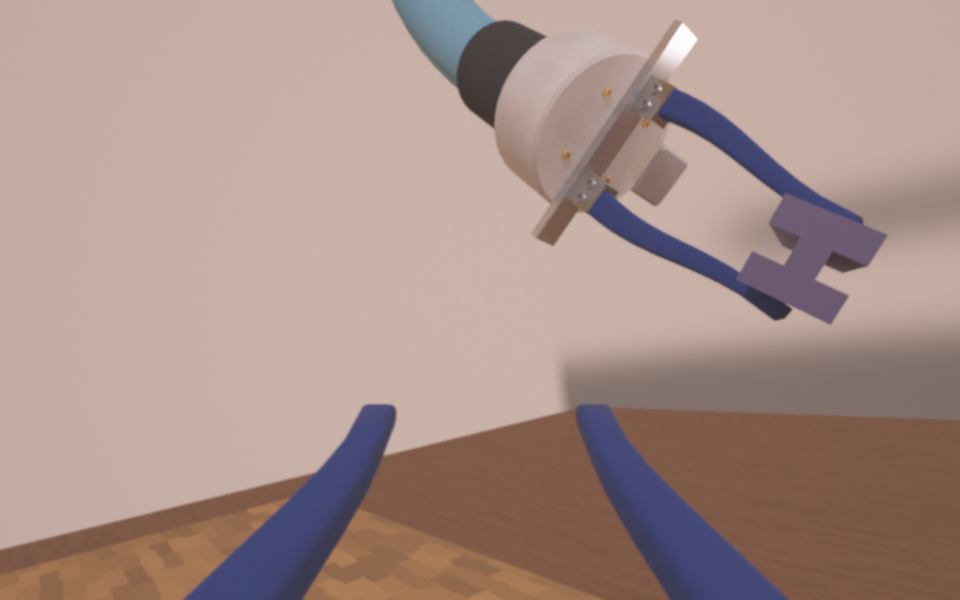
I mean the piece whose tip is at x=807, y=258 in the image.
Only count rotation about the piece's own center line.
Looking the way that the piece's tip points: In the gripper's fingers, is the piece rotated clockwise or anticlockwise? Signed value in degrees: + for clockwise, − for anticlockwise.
9

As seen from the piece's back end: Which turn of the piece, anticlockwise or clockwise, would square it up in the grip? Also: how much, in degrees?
Anticlockwise, 9 deg

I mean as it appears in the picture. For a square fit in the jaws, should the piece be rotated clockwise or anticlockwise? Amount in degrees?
Clockwise, 9 deg

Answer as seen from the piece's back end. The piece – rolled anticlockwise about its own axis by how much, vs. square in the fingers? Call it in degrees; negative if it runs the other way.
-9
